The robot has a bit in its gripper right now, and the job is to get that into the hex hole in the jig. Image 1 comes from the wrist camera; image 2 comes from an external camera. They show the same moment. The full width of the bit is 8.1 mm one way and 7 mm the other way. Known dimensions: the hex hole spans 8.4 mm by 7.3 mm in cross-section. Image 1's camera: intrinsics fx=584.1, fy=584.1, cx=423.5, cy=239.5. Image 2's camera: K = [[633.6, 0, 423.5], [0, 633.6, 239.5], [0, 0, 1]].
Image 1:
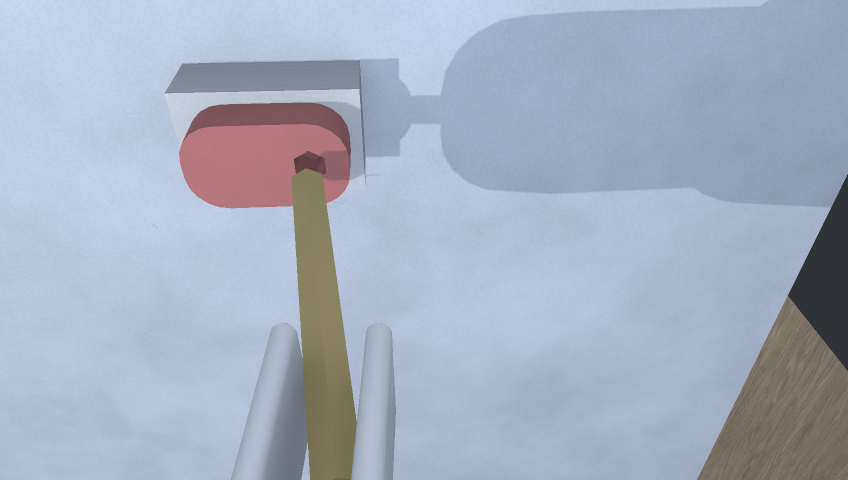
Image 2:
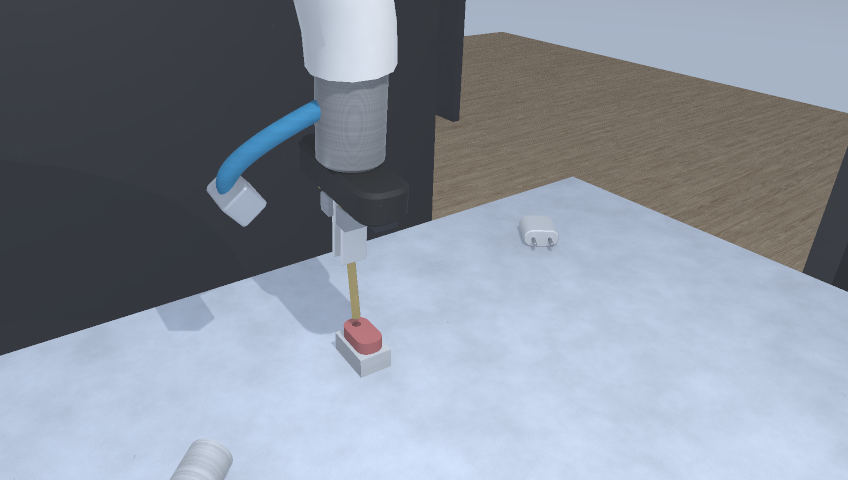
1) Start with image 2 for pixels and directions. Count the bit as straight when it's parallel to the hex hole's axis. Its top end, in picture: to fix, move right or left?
right
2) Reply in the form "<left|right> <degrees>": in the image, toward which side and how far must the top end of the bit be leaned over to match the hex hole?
right 3.4
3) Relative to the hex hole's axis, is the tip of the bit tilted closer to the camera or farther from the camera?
Closer
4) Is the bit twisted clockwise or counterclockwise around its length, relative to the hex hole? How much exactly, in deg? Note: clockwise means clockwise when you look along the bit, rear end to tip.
0.7° counterclockwise
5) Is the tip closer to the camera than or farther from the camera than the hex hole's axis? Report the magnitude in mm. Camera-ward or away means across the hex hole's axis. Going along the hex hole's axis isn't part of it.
0 mm
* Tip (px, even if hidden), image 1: x=307, y=181
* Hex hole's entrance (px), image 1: x=310, y=166
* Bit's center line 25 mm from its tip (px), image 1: x=314, y=250
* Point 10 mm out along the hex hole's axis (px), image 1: x=307, y=189
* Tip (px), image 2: x=356, y=317
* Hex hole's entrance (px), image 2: x=356, y=324
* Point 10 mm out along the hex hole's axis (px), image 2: x=356, y=314
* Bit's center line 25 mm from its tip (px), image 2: x=353, y=291
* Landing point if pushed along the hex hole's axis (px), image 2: x=356, y=324
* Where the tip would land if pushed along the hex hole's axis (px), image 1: x=310, y=166
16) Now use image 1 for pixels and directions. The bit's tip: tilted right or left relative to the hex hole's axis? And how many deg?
7.1° left
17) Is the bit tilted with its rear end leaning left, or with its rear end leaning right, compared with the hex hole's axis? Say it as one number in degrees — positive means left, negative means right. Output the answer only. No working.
-7.1
